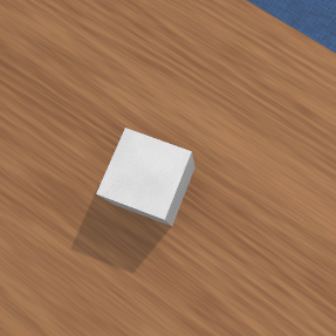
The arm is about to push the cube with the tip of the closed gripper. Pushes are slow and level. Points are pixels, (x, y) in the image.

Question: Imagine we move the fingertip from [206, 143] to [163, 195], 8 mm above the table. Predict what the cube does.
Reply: It slides, and turns clockwise by about 45° (seen from above).
